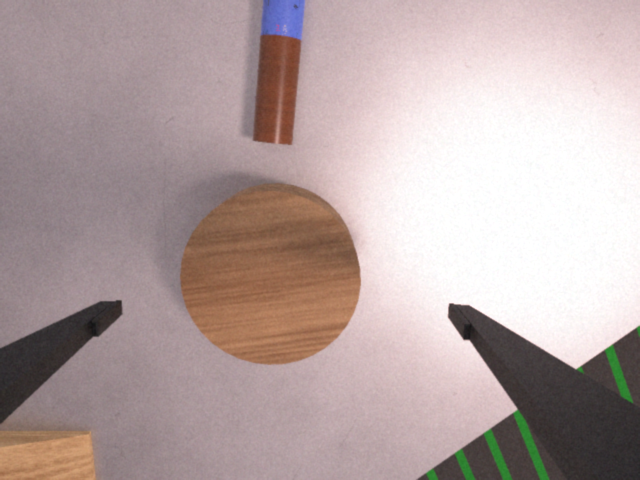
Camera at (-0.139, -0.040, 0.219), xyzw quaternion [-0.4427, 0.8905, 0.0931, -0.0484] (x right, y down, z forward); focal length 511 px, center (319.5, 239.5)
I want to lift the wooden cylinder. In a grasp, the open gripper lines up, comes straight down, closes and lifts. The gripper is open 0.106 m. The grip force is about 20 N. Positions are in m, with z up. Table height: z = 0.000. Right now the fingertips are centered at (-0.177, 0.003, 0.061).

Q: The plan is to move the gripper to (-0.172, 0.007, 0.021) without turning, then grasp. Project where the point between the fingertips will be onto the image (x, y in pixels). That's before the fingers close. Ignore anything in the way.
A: (274, 270)

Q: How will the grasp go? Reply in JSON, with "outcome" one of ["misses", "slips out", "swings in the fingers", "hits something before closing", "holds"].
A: {"outcome": "holds"}

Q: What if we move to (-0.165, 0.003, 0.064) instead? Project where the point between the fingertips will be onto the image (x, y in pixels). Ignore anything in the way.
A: (260, 282)

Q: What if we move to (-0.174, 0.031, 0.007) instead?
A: (237, 297)

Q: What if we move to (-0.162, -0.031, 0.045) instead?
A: (337, 202)

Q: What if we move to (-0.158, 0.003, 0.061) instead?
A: (247, 262)

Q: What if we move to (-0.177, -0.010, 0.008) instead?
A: (316, 249)

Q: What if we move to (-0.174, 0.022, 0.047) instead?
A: (240, 318)
